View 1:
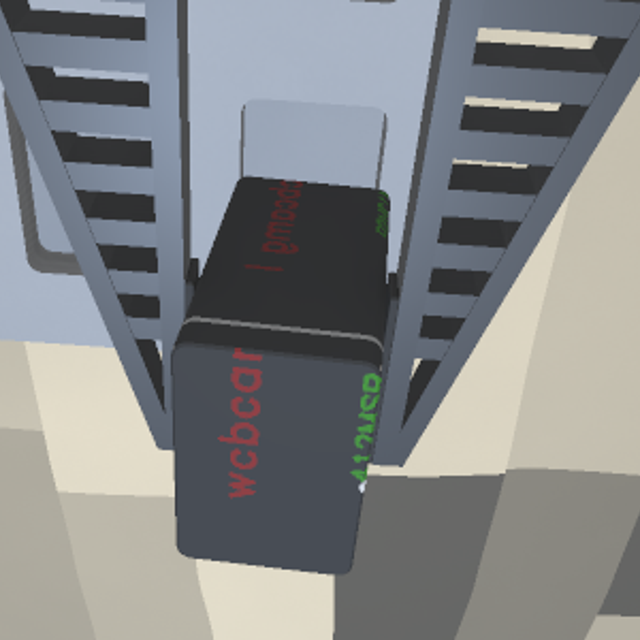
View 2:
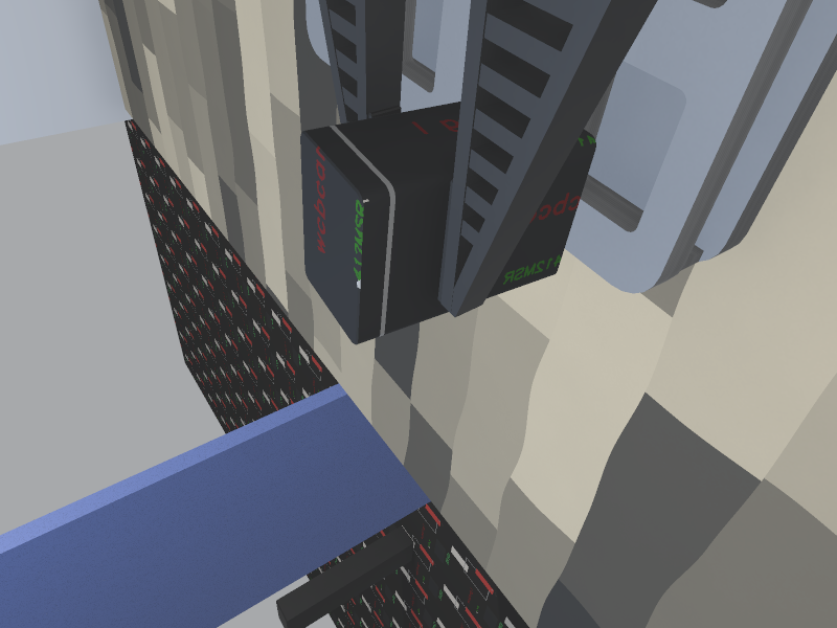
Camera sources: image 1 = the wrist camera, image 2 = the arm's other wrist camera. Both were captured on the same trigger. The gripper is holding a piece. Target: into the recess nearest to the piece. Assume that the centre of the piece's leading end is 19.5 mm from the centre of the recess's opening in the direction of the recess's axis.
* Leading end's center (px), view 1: (305, 283)
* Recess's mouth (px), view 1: (307, 204)
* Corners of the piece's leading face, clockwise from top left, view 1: (235, 174), (392, 189), (365, 378), (231, 363)
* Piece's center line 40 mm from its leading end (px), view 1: (270, 463)
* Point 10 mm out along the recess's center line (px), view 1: (306, 232)
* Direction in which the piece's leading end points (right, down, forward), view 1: [0.11, -0.66, 0.74]
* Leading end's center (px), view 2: (539, 185)
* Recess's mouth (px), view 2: (616, 145)
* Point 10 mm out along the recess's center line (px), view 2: (579, 157)
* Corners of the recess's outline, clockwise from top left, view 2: (598, 48), (690, 94), (633, 236), (559, 184)
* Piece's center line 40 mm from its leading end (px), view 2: (336, 240)
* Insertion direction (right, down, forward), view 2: [0.82, -0.34, 0.46]
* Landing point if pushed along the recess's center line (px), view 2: (613, 160)
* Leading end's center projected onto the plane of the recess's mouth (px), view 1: (308, 222)

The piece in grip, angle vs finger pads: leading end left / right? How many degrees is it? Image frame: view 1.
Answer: Right, 4 degrees

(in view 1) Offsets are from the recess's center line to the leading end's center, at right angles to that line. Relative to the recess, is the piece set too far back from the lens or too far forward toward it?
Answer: Too far back from the lens, 3.0 mm.

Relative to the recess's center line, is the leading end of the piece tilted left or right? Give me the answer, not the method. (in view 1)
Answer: Right

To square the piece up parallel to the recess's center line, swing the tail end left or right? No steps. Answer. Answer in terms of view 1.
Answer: Right

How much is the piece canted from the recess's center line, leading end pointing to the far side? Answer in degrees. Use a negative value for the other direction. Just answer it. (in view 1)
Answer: 0

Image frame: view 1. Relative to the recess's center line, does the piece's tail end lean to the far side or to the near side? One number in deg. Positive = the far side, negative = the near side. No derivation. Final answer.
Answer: 0

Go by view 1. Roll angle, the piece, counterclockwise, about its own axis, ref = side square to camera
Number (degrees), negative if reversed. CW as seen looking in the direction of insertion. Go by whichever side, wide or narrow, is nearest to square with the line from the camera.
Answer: 6
